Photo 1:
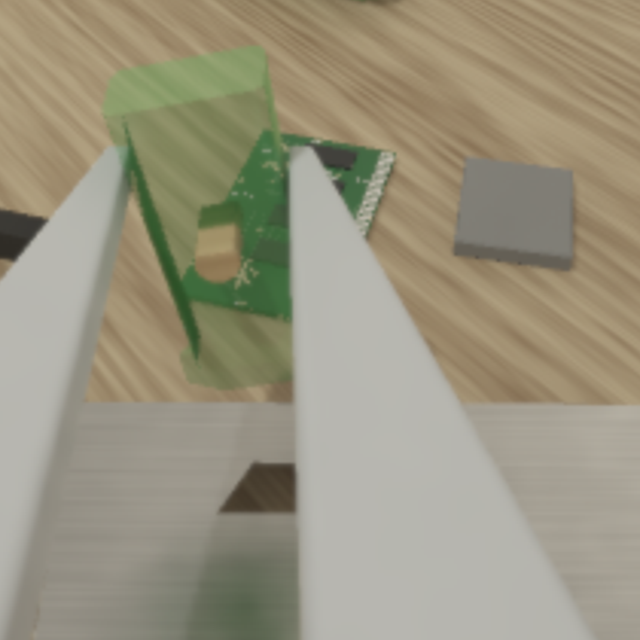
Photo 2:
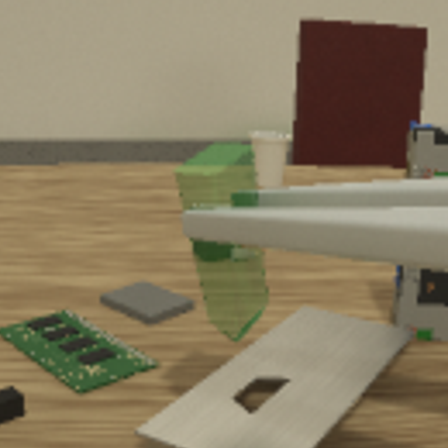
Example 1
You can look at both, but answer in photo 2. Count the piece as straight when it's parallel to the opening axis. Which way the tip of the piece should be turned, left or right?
It should be turned to the left.
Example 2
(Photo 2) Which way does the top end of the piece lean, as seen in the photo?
Left
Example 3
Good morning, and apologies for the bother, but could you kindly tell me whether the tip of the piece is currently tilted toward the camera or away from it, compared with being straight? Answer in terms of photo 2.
Away
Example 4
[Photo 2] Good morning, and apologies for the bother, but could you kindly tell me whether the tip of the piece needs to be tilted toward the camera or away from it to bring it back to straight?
Toward
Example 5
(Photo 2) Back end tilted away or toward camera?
toward
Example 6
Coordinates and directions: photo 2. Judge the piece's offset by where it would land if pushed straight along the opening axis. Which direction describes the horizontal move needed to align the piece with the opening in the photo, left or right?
Right
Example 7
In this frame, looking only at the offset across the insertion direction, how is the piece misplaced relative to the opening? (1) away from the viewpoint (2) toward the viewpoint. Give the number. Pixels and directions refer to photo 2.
2
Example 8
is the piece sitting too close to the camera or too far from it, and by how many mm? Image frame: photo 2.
too close to the camera, 3.9 mm
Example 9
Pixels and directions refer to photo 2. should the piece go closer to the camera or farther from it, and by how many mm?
farther from the camera, 3.9 mm
